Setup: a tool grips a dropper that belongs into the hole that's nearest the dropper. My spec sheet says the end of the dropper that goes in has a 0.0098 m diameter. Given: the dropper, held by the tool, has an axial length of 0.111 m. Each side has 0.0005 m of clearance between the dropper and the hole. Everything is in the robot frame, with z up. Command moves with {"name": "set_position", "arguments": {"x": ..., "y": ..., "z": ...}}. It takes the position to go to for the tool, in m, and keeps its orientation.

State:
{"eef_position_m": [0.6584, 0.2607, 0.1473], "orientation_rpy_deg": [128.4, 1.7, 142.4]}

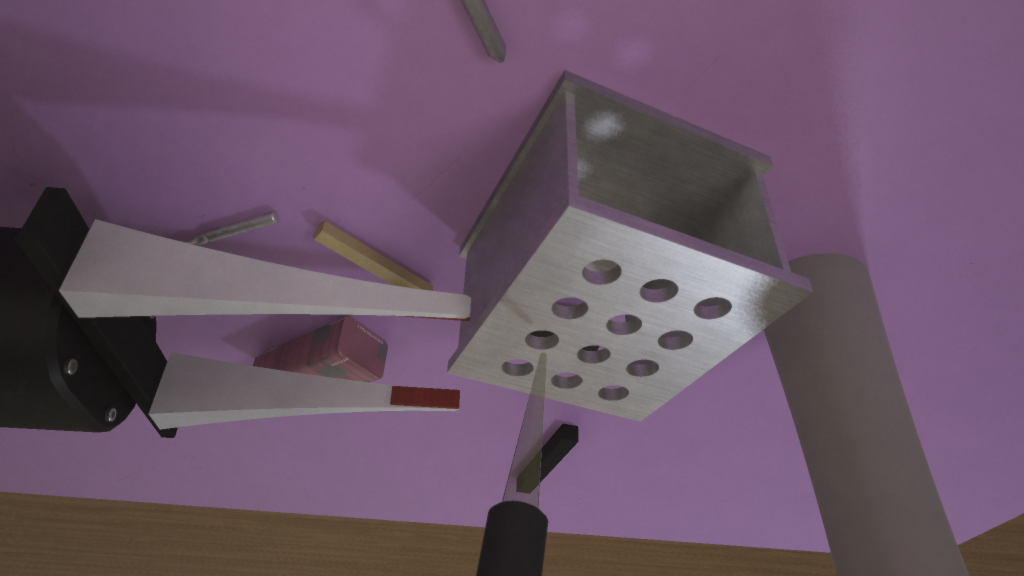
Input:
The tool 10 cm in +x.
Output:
{"name": "set_position", "arguments": {"x": 0.7584, "y": 0.2607, "z": 0.1473}}

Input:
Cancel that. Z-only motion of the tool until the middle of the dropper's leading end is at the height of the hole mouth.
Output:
{"name": "set_position", "arguments": {"x": 0.6584, "y": 0.2607, "z": 0.1398}}

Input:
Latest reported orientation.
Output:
[128.4, 1.7, 142.4]
